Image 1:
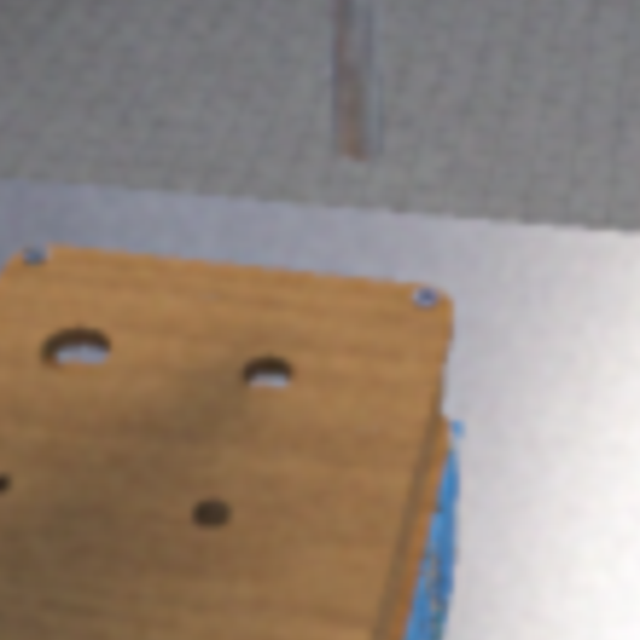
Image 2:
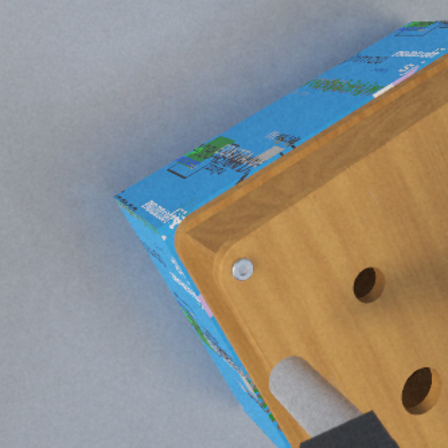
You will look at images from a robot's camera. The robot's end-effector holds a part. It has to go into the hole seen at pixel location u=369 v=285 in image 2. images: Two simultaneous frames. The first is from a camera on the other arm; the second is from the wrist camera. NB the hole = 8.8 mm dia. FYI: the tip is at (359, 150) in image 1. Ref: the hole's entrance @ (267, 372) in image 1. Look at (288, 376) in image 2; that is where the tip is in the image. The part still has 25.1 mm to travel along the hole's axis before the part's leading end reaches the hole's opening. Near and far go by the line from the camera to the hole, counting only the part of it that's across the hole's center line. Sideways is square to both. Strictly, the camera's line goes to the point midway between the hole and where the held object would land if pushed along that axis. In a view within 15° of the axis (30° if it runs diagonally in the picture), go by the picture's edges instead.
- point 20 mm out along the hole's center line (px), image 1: (260, 274)
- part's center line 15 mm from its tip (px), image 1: (356, 69)
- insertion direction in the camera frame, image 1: [0.02, 0.75, 0.66]
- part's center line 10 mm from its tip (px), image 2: (311, 398)
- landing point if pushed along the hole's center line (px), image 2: (241, 334)
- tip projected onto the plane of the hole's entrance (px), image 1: (361, 271)
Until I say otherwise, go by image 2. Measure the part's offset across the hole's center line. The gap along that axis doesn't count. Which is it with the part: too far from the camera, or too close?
Too close to the camera, 21.2 mm.
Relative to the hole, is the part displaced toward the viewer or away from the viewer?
Toward the viewer
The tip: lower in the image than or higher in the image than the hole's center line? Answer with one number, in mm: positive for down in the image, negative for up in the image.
24.6
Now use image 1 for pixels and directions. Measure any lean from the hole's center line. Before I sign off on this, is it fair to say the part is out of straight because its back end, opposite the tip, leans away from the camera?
Yes
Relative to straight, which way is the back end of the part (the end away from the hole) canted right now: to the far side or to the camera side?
Far side
